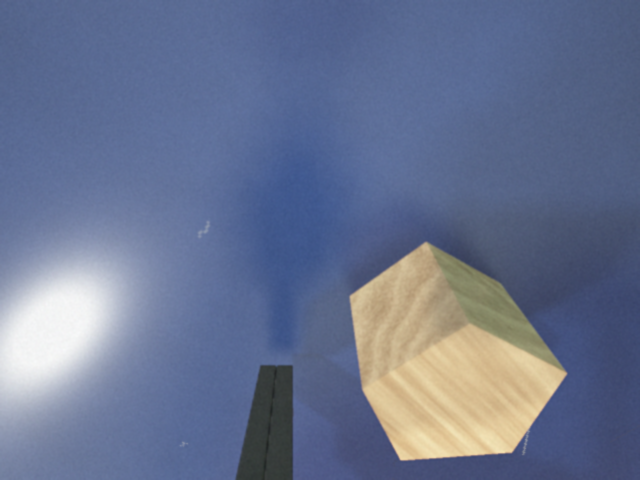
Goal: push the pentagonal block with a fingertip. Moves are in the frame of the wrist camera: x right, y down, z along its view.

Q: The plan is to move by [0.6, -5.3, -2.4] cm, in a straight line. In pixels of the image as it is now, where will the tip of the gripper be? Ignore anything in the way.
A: [290, 228]

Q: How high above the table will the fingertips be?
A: 1.1 cm

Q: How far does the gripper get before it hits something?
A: All the way
